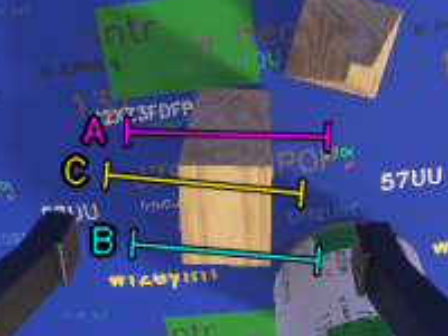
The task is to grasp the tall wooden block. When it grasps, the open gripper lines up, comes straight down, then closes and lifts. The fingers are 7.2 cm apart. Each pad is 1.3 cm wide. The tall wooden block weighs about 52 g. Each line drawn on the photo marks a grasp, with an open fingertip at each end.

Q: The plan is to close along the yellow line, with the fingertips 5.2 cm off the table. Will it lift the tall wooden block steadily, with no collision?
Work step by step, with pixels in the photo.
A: Open fingertips: (106, 174) and (301, 193)
Way in: clear.
The fingers overlap it by 2.2 cm from their tips.
Width at the pads: 3.1 cm
Once gripped, the pads press on it about 5° from head-on.
Weight: about 52 g
Center of mass: (230, 168), 0.1 cm horizontally from the middle of where it's gripped
The pads can hold that.
Answer: Yes.
